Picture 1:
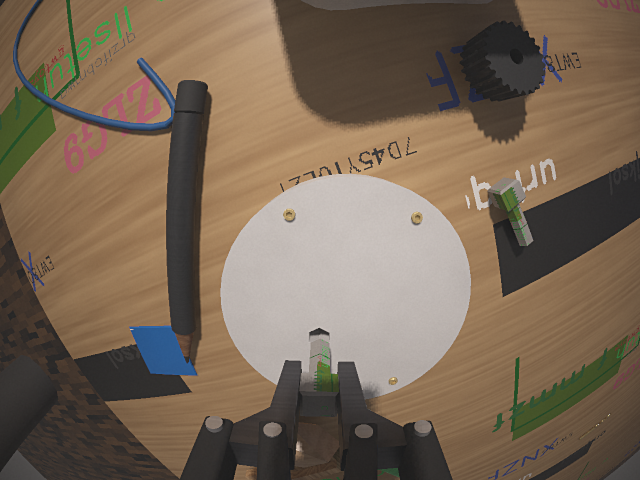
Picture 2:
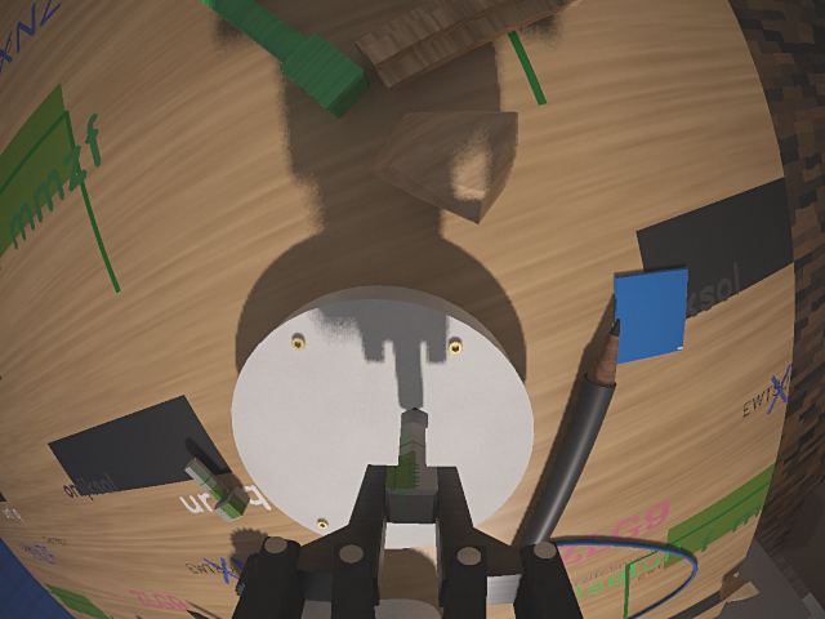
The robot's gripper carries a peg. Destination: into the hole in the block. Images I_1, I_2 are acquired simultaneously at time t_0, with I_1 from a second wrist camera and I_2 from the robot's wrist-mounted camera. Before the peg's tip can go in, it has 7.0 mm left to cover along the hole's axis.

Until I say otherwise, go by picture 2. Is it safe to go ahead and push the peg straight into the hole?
Yes. It's lined up and straight, so guide it straight in.
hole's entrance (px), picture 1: [319, 337]
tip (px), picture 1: [320, 346]
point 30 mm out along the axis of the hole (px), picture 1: [317, 385]
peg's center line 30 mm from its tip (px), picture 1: [318, 399]
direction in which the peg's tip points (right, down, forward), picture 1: [0.01, -0.27, 0.96]
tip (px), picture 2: [412, 433]
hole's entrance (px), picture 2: [414, 420]
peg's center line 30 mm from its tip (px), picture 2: [411, 500]
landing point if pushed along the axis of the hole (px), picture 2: [413, 421]
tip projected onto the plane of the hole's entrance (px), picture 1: [320, 337]
